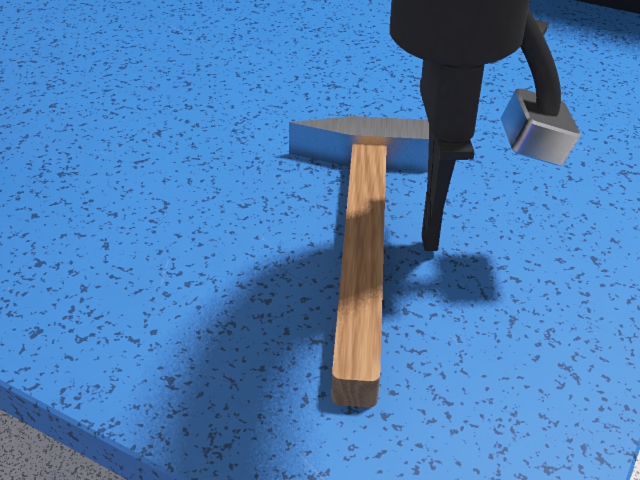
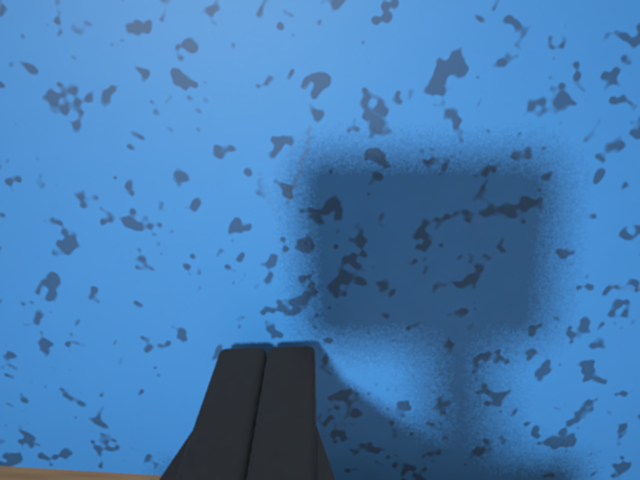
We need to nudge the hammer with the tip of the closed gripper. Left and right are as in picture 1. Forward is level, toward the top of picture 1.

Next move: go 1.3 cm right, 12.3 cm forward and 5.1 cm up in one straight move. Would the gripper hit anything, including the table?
No
